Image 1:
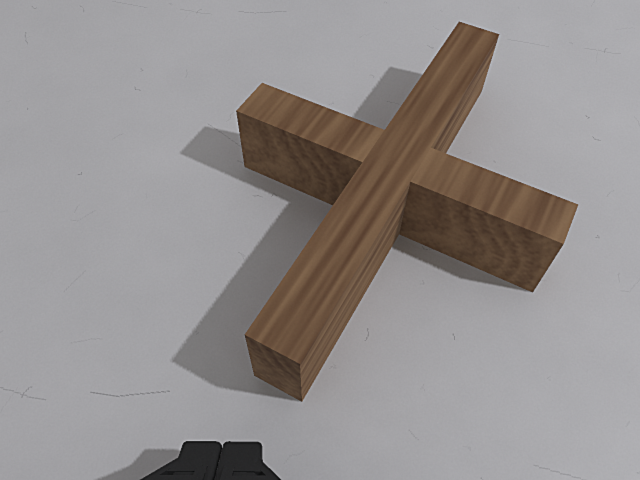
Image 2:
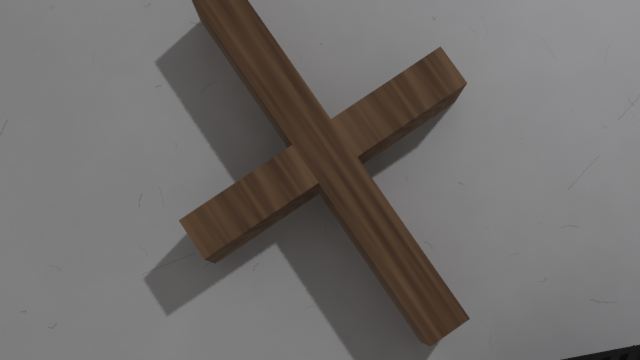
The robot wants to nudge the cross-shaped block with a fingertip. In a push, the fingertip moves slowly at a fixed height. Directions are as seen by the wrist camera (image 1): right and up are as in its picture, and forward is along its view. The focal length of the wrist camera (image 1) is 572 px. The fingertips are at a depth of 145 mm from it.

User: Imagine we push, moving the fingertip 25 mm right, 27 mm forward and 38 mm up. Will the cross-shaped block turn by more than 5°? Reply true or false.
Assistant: false
